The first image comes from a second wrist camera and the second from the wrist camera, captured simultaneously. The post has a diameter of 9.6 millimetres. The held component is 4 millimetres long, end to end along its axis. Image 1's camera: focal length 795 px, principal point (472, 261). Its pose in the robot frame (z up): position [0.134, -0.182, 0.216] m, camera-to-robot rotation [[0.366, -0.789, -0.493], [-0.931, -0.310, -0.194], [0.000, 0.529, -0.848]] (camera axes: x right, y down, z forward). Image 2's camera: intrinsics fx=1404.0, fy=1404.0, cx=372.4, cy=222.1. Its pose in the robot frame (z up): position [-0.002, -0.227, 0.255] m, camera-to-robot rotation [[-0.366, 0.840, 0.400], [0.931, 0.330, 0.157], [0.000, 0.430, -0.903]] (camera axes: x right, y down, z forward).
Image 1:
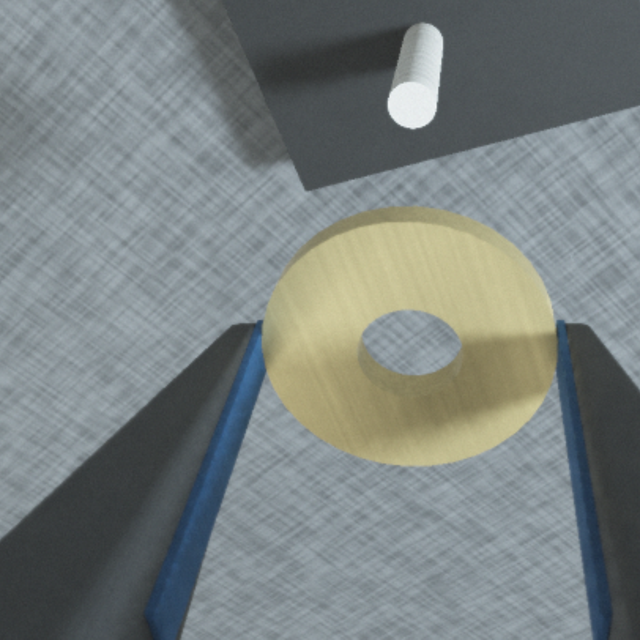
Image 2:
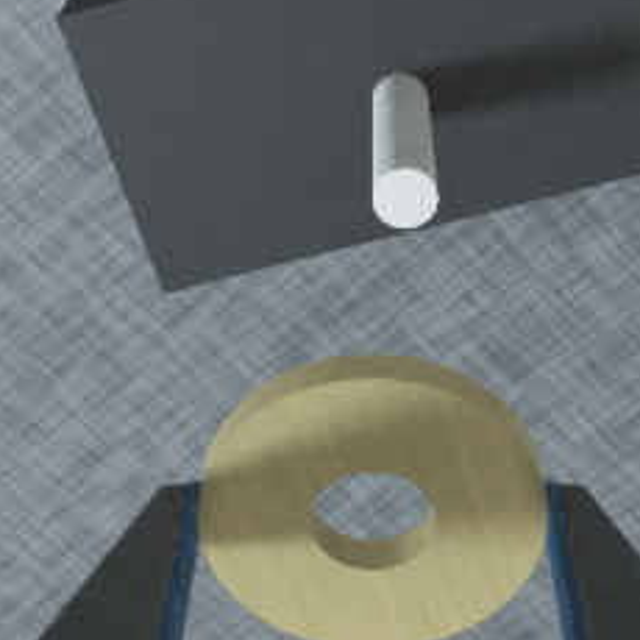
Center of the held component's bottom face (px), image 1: (412, 333)
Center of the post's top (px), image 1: (412, 105)
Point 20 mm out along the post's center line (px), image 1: (404, 146)
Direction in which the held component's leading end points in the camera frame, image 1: [0.00, -0.48, 0.88]
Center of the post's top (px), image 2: (405, 198)
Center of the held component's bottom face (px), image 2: (372, 493)
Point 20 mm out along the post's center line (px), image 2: (408, 260)
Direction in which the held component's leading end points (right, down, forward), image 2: [0.00, -0.48, 0.88]
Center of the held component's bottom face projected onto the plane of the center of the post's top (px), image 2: (372, 192)
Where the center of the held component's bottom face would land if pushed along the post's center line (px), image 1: (436, 110)
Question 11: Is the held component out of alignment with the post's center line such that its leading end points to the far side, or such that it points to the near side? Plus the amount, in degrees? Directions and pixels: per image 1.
Far side, 3.4 degrees
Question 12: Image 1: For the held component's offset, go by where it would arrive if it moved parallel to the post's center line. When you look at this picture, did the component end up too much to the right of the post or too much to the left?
right
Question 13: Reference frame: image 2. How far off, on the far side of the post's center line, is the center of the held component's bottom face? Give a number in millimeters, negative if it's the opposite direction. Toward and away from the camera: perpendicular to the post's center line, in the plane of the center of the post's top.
-1
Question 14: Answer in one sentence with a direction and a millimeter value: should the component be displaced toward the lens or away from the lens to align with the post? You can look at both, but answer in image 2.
It should be displaced 1 mm away from the lens.
